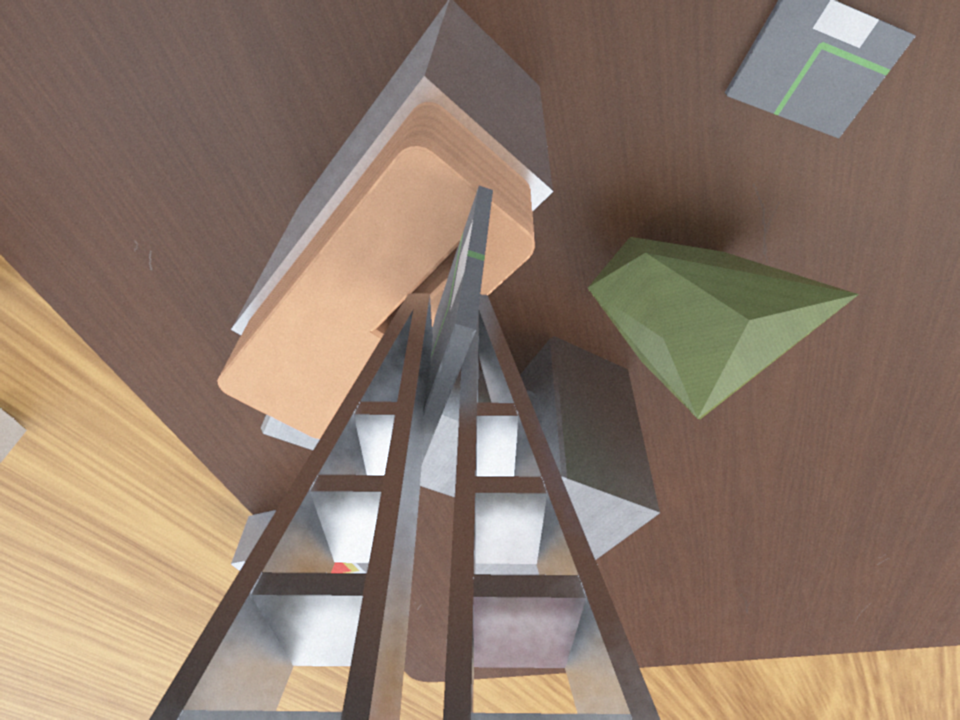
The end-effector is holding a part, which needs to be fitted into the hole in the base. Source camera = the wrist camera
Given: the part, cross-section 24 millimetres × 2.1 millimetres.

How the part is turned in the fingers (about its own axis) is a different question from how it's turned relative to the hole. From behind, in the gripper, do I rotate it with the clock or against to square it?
against

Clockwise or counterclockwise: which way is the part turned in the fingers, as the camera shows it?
clockwise

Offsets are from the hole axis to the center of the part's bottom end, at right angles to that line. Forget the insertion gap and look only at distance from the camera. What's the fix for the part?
Move it away from the camera.

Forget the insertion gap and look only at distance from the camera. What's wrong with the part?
Too close to the camera.

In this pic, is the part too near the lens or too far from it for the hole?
Too near

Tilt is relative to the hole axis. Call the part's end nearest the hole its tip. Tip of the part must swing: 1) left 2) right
1

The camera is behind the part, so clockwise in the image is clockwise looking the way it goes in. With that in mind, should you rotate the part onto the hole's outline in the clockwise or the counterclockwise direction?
Rotate it in the clockwise direction.

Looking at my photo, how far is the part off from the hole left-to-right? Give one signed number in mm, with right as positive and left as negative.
+5.1 mm

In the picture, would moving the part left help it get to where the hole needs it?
Yes
